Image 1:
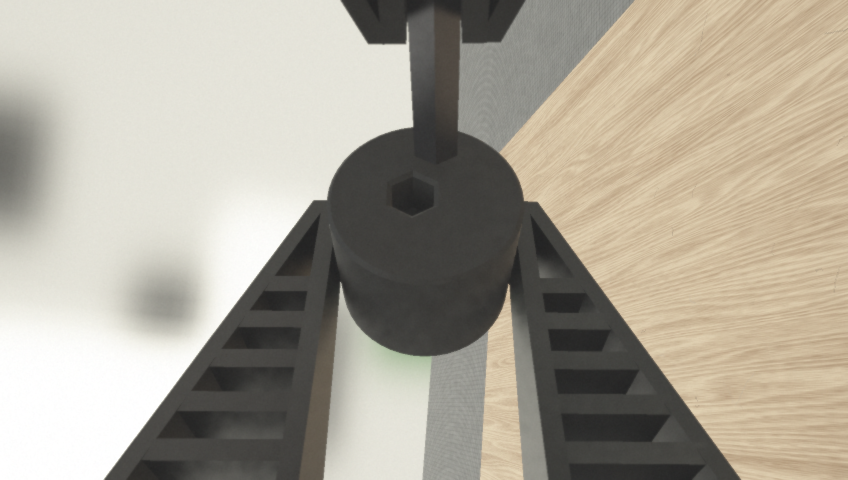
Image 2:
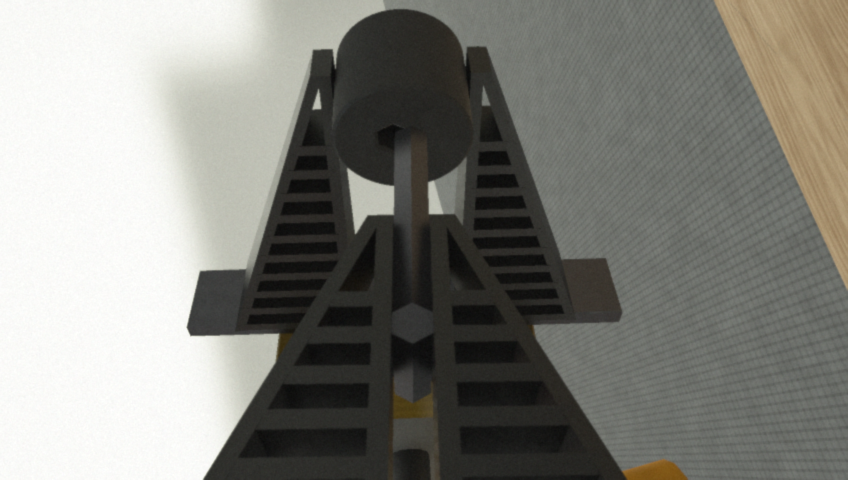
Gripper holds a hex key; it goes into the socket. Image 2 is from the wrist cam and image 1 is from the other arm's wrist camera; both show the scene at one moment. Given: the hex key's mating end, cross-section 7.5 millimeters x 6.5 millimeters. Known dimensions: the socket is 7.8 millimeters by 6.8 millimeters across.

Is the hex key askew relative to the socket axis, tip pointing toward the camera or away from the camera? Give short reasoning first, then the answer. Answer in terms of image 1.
If it were straight, the hex key would be seen about 41° from end-on
It's seen about 44° from end-on
Its rear end leans 44 - 41 = 3° away from the camera, so its tip points toward the camera
Answer: toward
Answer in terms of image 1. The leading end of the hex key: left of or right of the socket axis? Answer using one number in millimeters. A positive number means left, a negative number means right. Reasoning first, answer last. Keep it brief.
Tip at (435, 148), socket at (412, 193)
Gap along the axis ≈ 4.8 mm
Pushed straight in, it lands at (435, 169)
Its miss has a component of 22.8 px right
Scale that way ≈ 6.34 px/mm
Offset = 22.8 / 6.34 = 3.6 mm
Answer: -3.6
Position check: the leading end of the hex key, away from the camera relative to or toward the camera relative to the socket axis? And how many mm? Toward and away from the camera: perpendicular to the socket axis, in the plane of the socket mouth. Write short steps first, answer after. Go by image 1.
Image 1: tip at (435, 148), socket at (412, 193)
Image 2: tip at (410, 138), socket at (393, 139)
Let g be the gap along the axis, d the offset away from image 1's camera, and s the offset to the right in image 1
s ≈ 3.6 mm
In image 1 it looks 6.8 mm out along the axis: 0.61 g + 0.79 d - 0.02 s = 6.8
In image 2 it looks -0.2 mm out along the axis: 0.7 g - 0.72 d - 0.01 s = -0.2
Solving: g = 4.9 mm, d = 4.9 mm
Answer: away, 4.9 mm
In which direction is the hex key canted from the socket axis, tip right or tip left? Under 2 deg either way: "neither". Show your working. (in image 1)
Tip at (435, 148)
20 mm back along its center line: (434, 40)
If it were straight, that would be at (438, 45)
The difference has a component of 4.0 px left
At about 7.77 px/mm, that's 4.0 / 7.77 = 0.5 mm
Its rear end leans asin(0.5 / 20) = 1° that way, so its tip points right
Answer: neither
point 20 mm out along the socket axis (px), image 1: (410, 99)
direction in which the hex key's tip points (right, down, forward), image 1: [0.02, 0.59, 0.81]
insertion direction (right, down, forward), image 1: [0.00, 0.55, 0.83]
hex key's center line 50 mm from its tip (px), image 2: (412, 350)
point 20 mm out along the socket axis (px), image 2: (395, 210)
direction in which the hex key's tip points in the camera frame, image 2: [-0.02, -0.77, 0.64]
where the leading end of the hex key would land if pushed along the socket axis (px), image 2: (410, 122)
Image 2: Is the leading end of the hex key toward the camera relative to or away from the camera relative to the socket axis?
toward
